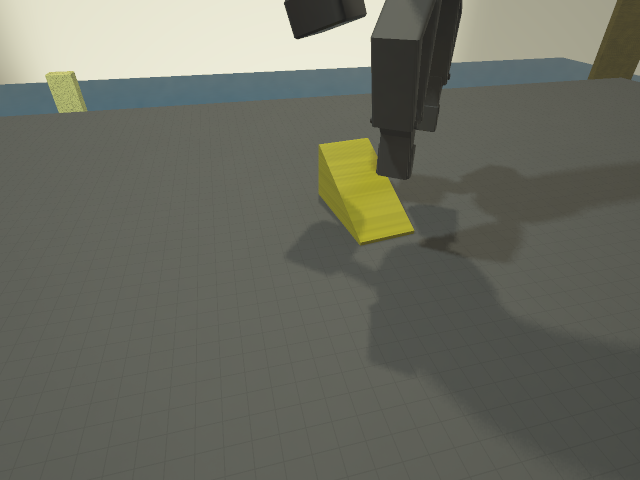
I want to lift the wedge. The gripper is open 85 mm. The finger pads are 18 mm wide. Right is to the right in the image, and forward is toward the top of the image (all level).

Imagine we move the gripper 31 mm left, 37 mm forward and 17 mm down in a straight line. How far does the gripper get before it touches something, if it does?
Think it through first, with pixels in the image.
Path of the gripper's tip: (409, 148) to (361, 151)
Height above the table: 64 mm to 47 mm
Nothing is in the way.
Answer: All the way
